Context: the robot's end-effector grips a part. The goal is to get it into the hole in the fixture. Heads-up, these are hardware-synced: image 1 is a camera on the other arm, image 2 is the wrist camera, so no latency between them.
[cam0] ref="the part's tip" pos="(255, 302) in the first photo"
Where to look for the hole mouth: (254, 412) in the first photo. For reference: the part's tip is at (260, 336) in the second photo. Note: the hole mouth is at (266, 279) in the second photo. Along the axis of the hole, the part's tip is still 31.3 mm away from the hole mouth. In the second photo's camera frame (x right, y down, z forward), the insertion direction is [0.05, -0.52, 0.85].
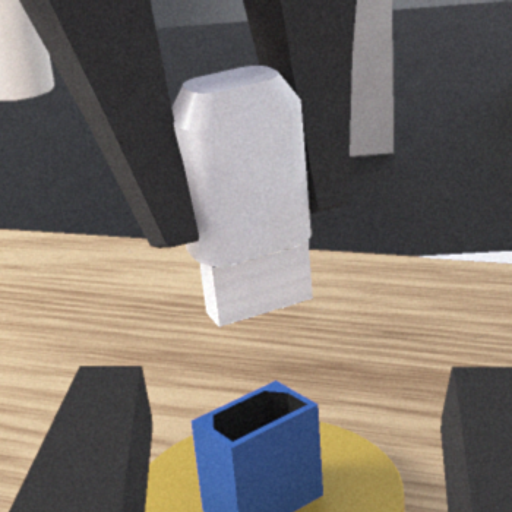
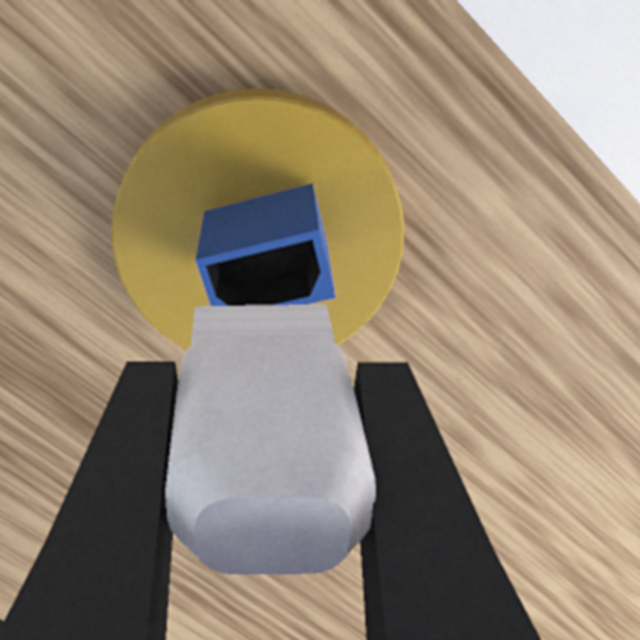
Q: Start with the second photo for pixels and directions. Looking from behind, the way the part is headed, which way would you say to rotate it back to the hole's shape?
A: Counterclockwise.
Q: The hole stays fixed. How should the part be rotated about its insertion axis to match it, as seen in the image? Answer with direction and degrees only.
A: counterclockwise 15 degrees
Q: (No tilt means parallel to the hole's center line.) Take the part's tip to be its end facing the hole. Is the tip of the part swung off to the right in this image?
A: No.
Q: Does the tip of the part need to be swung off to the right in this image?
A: Yes.
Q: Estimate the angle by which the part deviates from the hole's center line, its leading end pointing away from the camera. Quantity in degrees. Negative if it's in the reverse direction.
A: 2
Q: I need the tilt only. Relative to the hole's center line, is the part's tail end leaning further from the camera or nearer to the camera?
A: Nearer
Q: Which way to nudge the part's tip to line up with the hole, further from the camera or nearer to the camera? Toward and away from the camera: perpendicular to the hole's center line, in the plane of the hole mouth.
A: Further
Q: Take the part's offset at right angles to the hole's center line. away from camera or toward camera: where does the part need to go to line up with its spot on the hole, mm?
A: away from camera, 4.5 mm
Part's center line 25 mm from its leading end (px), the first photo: (243, 197)
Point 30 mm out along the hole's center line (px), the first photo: (244, 300)
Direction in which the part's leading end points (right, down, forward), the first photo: [0.11, 0.85, 0.52]
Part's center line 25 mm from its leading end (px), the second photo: (265, 417)
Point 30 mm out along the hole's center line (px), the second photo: (265, 354)
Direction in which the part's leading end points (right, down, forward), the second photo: [0.01, -0.49, 0.87]
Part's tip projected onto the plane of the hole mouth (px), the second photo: (261, 259)
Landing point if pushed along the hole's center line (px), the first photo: (265, 420)
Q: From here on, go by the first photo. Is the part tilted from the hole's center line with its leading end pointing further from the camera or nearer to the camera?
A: Further
